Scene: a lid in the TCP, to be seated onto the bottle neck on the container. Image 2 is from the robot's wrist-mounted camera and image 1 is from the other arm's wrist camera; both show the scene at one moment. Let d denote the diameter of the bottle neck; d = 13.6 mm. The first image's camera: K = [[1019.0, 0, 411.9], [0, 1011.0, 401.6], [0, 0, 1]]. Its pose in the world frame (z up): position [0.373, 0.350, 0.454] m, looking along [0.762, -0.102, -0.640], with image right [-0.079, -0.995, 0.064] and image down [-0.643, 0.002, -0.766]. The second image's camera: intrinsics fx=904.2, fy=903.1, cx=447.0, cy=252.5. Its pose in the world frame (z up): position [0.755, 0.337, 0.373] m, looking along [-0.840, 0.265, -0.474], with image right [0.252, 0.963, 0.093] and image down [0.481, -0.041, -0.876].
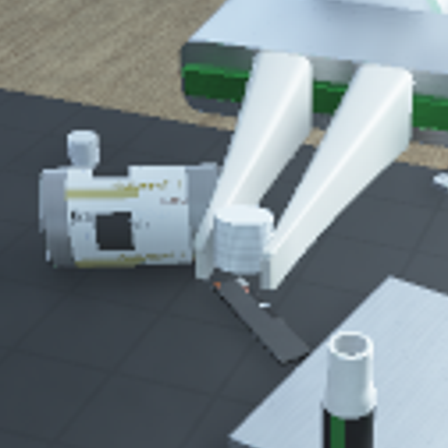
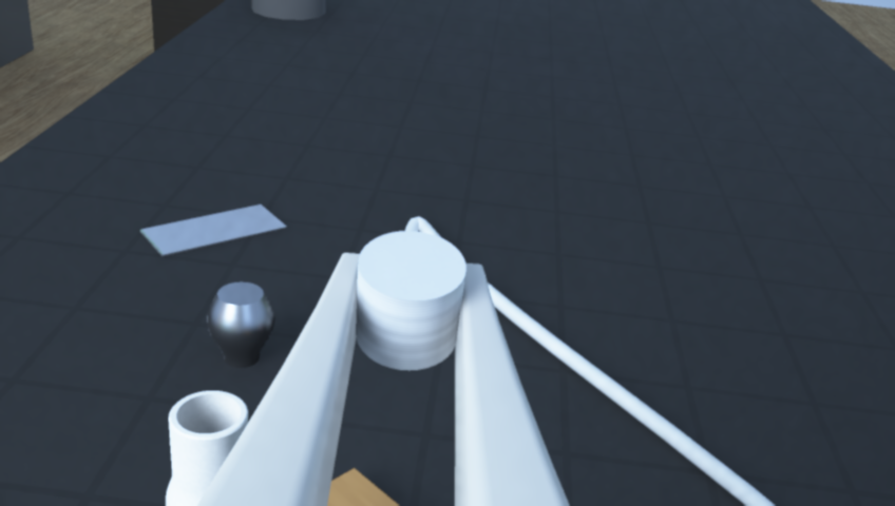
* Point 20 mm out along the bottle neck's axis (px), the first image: [352, 290]
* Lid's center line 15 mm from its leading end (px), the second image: [412, 265]
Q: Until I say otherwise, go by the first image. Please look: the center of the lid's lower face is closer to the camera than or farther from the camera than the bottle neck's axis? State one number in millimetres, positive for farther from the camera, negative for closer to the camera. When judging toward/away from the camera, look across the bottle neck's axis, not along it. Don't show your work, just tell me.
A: 11.4
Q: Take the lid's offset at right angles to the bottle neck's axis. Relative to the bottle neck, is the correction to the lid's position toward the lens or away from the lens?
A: Toward the lens
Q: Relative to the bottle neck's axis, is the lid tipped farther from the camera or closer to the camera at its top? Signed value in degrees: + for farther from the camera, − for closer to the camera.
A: 10
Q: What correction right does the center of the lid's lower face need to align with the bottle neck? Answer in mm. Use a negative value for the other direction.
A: 32.0
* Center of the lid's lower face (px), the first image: [242, 263]
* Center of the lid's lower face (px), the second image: [406, 334]
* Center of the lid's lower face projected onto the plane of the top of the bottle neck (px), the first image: [245, 323]
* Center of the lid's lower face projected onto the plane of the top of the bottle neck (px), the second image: [397, 436]
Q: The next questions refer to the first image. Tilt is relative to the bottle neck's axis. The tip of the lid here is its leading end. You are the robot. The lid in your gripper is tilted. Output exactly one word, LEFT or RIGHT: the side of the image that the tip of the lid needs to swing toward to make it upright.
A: RIGHT
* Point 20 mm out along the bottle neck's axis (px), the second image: [204, 319]
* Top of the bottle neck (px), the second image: [208, 413]
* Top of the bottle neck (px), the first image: [350, 344]
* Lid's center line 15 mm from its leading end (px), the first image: [243, 215]
